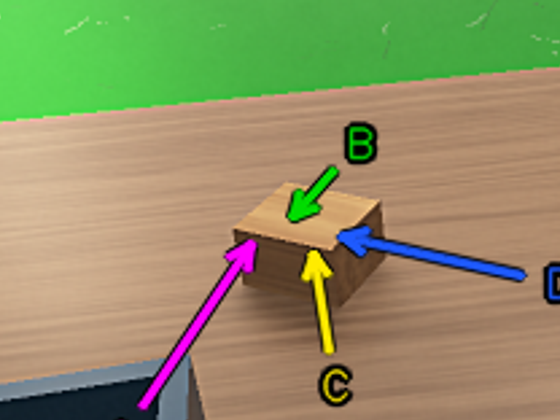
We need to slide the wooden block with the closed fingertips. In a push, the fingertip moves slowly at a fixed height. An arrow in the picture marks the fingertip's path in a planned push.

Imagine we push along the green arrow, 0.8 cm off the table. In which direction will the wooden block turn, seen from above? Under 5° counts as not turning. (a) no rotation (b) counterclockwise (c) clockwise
b
